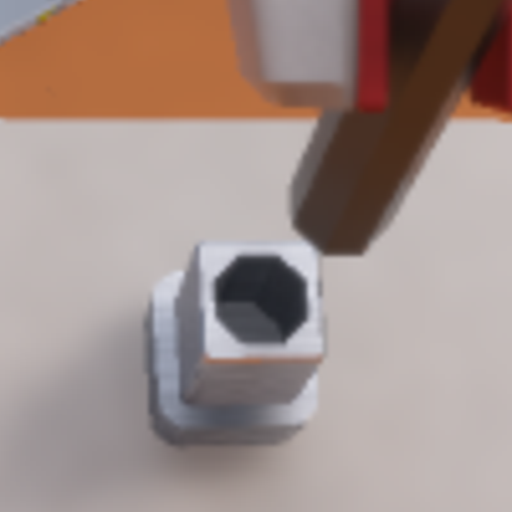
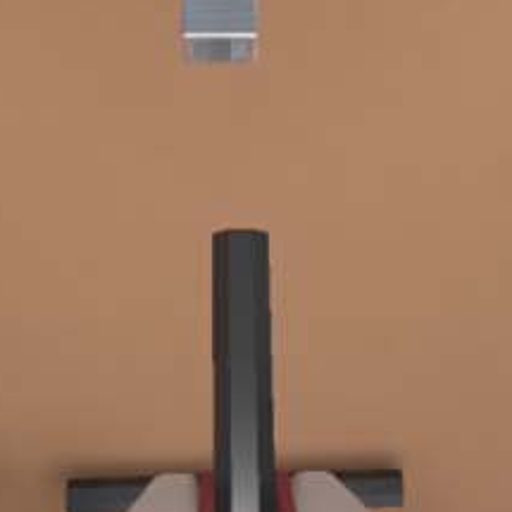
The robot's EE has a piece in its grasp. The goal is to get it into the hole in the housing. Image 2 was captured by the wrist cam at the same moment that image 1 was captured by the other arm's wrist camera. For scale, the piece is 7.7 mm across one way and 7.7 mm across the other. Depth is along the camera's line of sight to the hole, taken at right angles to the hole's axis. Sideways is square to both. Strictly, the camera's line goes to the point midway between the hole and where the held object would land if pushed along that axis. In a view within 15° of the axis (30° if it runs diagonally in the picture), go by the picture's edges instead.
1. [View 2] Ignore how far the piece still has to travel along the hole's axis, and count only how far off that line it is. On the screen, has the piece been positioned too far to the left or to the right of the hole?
It has been positioned too far to the right.

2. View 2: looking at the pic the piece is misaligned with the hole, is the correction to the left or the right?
to the left

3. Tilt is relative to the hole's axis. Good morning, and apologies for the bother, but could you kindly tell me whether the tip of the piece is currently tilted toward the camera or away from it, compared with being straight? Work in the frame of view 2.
Away

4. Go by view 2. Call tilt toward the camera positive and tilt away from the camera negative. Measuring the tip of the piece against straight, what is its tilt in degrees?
-3°

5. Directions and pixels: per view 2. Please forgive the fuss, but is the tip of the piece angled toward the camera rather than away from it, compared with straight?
No

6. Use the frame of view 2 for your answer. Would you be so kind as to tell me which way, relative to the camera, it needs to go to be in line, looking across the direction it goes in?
Away from the camera

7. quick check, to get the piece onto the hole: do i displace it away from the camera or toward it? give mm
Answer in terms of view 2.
away from the camera, 0.9 mm

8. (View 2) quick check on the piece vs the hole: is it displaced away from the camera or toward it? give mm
toward the camera, 0.9 mm
